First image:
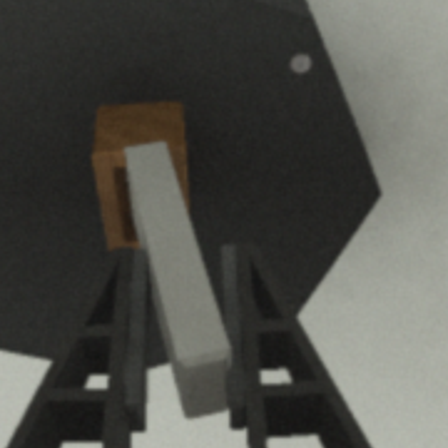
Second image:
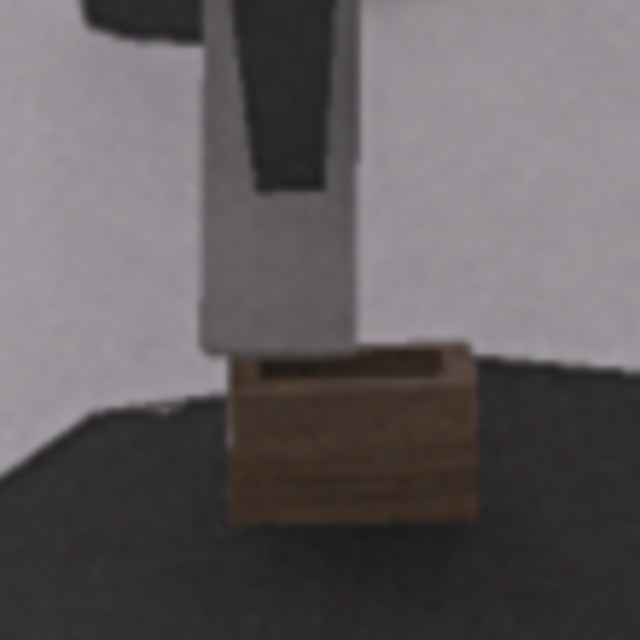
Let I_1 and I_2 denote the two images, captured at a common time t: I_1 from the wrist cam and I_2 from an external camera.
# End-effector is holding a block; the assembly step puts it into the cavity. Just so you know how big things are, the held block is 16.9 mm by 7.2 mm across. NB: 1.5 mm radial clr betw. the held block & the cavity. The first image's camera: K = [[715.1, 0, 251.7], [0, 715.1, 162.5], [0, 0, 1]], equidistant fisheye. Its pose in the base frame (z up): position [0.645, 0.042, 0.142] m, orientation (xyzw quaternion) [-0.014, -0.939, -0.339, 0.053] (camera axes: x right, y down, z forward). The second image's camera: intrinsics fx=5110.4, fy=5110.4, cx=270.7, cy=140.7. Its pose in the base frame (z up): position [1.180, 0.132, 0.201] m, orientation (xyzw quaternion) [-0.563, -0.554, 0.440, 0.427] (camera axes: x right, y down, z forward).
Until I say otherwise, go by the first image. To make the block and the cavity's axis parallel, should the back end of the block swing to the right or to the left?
left
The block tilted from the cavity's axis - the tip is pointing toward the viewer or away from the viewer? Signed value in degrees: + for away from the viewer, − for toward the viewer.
-1
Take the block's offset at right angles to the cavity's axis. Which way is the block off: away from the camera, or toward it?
toward
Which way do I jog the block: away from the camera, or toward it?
away
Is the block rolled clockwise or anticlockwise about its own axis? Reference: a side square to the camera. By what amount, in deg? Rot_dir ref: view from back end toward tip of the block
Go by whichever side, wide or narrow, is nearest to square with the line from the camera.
clockwise, 6 degrees
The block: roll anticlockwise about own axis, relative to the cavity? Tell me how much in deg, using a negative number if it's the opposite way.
0
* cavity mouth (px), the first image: [144, 205]
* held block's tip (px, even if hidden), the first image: [147, 176]
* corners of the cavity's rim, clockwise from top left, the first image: [112, 167], [167, 164], [174, 239], [124, 242]
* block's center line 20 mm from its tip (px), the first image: [169, 256]
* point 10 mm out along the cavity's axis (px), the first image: [144, 242]
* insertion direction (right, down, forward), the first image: [-0.11, -0.64, 0.76]
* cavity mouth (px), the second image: [351, 364]
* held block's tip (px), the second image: [277, 354]
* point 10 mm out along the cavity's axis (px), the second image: [349, 275]
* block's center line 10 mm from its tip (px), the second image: [278, 262]
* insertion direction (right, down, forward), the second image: [0.02, 0.97, 0.25]
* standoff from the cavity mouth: 0.9 mm
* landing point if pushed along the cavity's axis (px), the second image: [277, 362]
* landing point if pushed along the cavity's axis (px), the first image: [147, 173]
